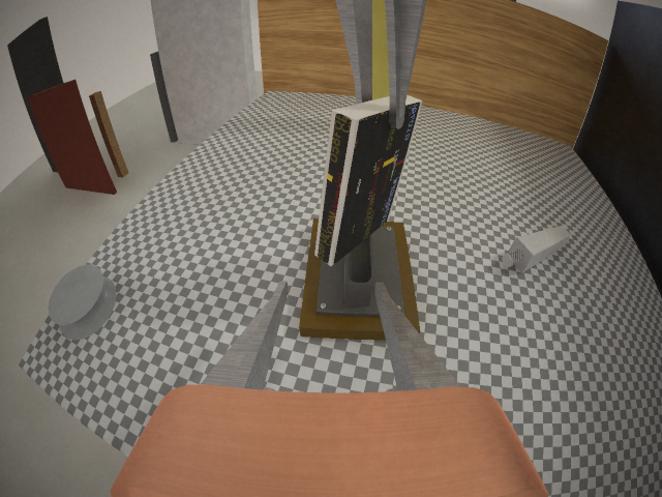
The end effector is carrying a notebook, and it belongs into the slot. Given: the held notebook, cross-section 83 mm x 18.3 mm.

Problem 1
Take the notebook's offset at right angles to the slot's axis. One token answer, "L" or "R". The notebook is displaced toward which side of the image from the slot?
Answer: L
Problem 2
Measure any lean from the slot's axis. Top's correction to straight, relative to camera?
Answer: 1.8° toward the camera.
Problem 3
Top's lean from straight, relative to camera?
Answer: 1.8° away from the camera.
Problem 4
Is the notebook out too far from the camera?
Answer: No
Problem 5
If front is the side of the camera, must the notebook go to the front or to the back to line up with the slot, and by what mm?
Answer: To the back, 3.9 mm.
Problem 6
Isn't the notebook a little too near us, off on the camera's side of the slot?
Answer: Yes
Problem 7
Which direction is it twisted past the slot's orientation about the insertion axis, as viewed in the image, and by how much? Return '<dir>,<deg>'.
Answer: clockwise,37.6
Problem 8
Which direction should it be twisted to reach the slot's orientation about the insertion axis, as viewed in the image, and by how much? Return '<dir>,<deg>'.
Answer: counterclockwise,37.6
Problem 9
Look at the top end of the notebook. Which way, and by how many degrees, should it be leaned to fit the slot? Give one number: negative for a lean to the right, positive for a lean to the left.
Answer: +5.7°
